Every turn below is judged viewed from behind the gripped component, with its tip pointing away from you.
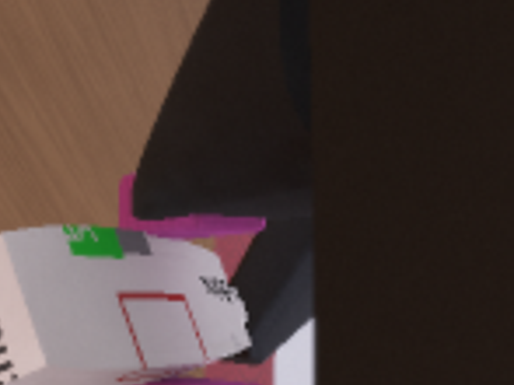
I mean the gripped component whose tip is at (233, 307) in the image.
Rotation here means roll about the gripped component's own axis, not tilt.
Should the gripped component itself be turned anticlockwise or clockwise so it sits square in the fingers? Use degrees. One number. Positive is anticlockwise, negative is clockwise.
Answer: -22
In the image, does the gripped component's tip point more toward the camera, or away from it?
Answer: away
